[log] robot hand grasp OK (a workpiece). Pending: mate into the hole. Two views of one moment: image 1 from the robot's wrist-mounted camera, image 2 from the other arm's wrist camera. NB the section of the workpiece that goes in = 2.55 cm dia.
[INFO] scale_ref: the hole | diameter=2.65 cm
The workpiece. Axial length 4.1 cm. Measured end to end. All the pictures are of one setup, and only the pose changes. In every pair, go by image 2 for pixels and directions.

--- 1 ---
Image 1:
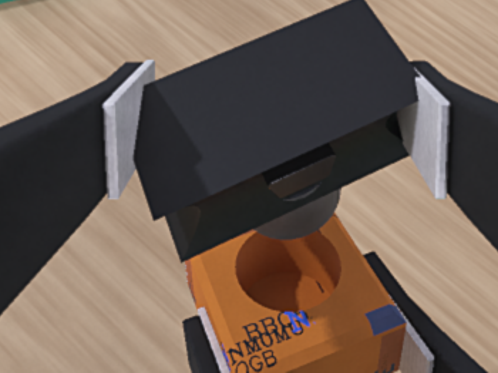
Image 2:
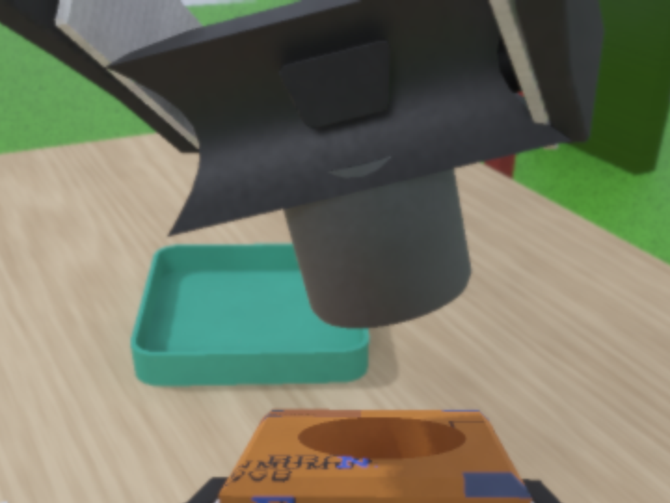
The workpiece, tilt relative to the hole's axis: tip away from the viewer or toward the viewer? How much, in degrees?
Away, 17.1 deg
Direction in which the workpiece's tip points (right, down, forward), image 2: [0.22, 0.83, 0.52]
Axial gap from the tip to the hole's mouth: 0.0219 m

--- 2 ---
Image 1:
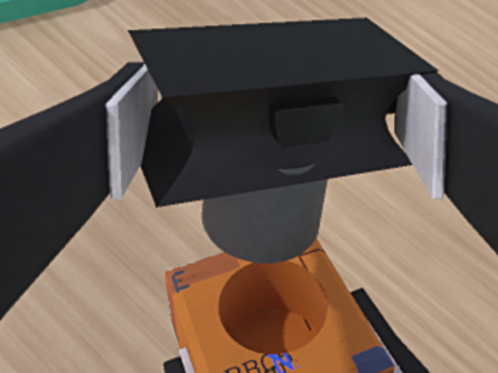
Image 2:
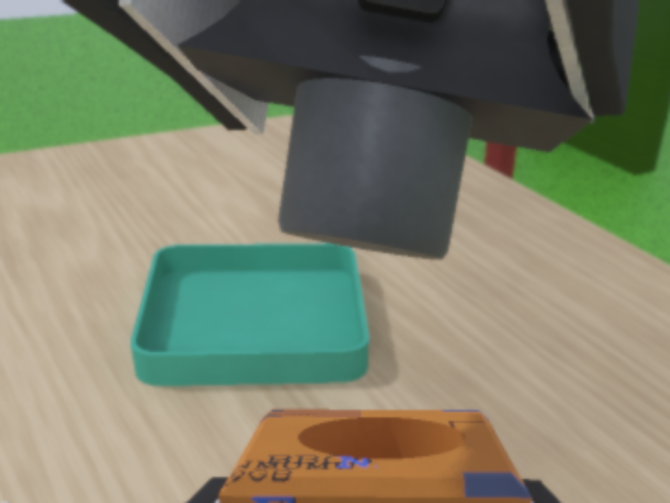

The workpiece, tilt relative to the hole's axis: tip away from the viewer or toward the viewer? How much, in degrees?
Toward, 4.6 deg
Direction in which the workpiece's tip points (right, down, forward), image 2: [-0.17, 0.97, 0.18]
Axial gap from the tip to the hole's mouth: 0.0292 m

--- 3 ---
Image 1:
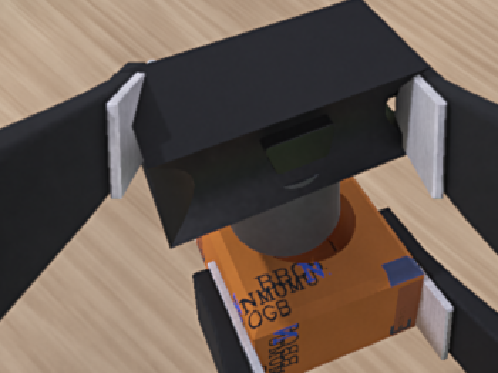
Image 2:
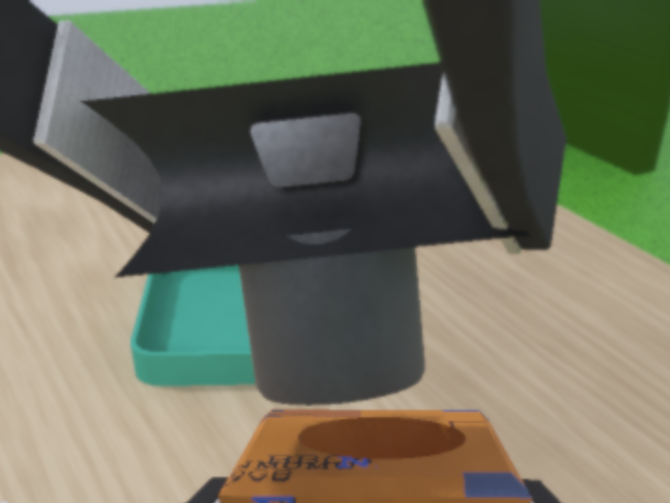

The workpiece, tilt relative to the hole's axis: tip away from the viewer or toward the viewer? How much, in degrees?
Away, 2.5 deg
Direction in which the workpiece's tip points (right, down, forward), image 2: [0.10, 0.95, 0.30]
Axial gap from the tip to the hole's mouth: 0.0091 m

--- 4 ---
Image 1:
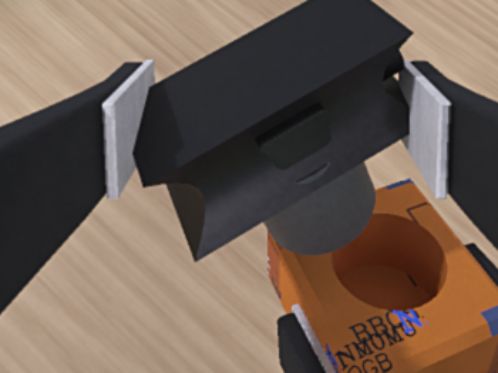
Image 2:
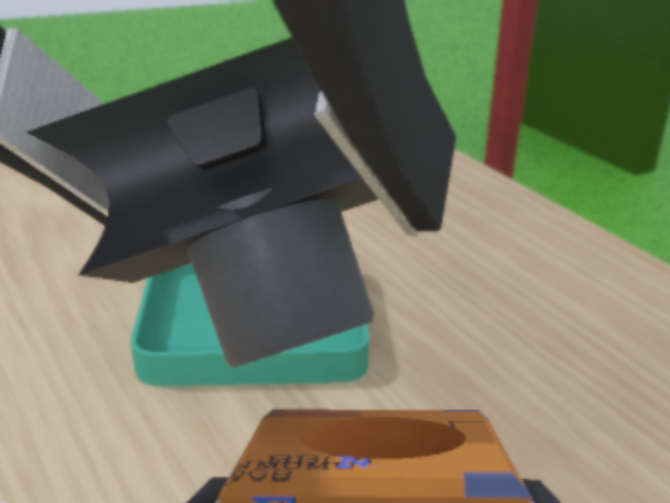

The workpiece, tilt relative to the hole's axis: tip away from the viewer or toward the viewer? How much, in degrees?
Toward, 7.8 deg
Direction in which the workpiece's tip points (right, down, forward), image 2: [0.31, 0.94, 0.13]
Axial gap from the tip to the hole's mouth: 0.0130 m
